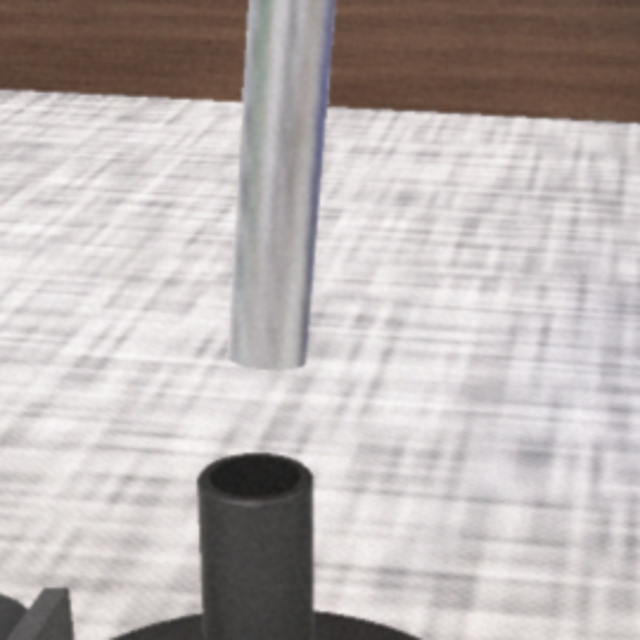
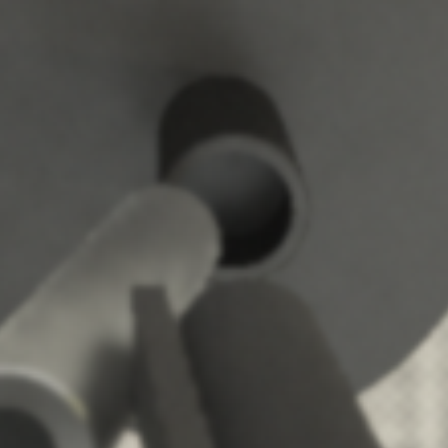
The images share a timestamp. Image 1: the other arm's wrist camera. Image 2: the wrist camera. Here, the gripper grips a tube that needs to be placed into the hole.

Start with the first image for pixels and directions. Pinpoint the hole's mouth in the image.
[255, 476]
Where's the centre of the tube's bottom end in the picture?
[267, 358]
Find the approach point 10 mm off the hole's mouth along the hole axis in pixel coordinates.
[253, 408]
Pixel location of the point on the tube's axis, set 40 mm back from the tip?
[288, 55]
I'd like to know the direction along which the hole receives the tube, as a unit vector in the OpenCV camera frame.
[-0.02, 0.90, 0.44]
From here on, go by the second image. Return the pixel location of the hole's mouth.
[233, 210]
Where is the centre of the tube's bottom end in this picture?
[162, 241]
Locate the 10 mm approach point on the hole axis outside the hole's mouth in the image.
[237, 231]
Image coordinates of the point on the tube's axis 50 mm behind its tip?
[84, 349]
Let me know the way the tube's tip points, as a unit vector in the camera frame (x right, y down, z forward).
[0.18, -0.13, 0.97]
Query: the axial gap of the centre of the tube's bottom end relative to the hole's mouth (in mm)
14.2 mm
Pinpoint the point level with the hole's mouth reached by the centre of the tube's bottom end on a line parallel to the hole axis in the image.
[162, 211]
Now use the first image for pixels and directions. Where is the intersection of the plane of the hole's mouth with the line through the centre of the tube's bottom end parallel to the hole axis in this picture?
[268, 453]
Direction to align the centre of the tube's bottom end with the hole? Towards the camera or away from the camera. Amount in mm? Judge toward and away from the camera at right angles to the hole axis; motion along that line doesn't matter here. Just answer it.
towards, 7.0 mm
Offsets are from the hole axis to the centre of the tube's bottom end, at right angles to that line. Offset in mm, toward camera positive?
-7.0 mm
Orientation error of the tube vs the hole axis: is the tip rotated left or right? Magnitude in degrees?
left, 5°
